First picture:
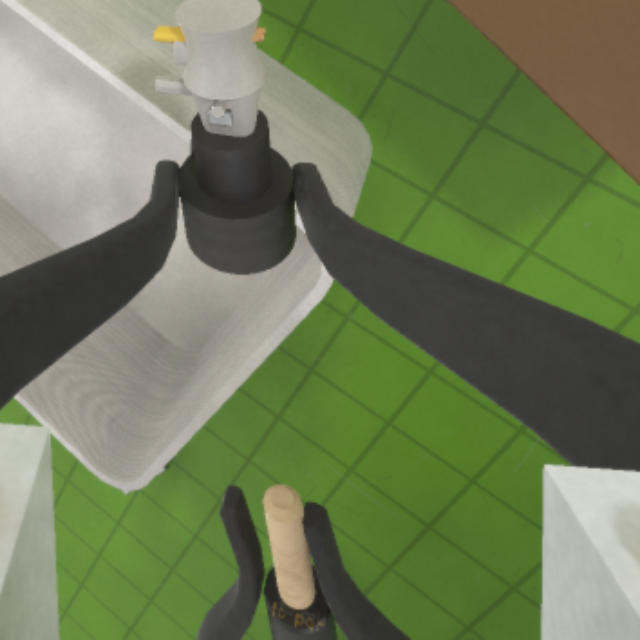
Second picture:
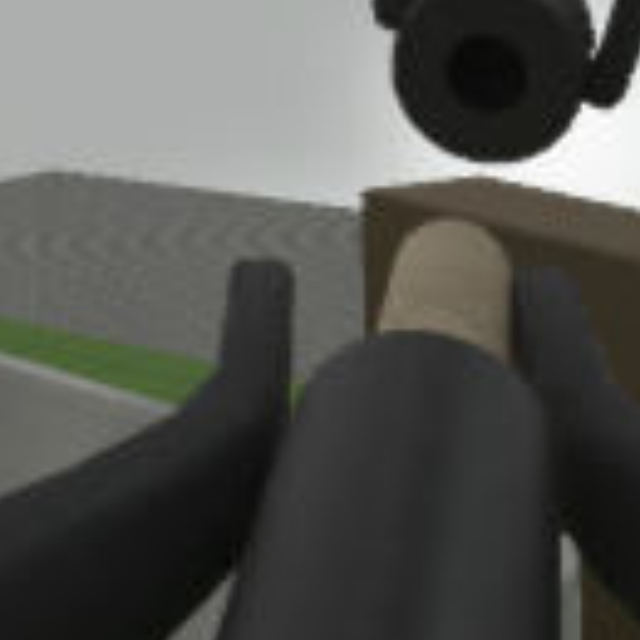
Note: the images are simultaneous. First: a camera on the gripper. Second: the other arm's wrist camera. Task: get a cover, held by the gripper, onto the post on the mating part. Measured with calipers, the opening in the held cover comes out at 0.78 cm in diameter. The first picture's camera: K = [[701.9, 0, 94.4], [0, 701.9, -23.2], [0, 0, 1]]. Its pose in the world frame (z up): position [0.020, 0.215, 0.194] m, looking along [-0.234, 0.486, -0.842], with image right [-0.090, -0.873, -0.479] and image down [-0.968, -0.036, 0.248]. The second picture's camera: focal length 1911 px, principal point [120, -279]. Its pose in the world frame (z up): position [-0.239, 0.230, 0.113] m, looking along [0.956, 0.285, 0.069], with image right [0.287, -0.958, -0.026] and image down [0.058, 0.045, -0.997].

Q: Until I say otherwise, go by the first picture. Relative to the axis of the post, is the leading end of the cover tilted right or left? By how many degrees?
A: 2 degrees left
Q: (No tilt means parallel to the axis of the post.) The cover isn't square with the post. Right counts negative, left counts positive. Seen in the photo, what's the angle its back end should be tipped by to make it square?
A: 2°
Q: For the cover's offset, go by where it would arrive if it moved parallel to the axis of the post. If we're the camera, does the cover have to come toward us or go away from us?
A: toward us
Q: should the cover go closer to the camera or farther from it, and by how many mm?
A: closer to the camera, 2.3 mm
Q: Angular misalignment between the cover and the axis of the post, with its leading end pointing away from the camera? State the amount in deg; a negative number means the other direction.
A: 7
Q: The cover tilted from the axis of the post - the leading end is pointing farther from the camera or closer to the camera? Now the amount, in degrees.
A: 7 degrees farther
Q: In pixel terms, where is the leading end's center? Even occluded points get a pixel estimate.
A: [240, 231]
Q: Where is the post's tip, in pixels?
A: [281, 497]
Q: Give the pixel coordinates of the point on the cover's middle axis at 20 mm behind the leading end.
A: [230, 139]
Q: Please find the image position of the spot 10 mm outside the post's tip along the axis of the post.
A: [275, 460]
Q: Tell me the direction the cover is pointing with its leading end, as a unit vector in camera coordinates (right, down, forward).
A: [0.16, 0.89, 0.43]
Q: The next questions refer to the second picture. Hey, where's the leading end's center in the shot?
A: [486, 74]
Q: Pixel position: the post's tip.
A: [454, 268]
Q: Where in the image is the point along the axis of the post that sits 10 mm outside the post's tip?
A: [462, 220]
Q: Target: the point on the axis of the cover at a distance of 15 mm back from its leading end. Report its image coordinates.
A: [504, 25]
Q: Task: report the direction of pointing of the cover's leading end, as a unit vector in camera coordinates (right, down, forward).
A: [-0.31, 0.16, -0.94]
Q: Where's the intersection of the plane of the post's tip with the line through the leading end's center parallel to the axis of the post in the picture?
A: [447, 302]
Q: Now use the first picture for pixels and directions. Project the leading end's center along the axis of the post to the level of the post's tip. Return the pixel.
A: [281, 486]
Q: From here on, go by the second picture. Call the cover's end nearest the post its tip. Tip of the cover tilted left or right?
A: Left
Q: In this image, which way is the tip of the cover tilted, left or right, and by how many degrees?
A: Left, 4 degrees
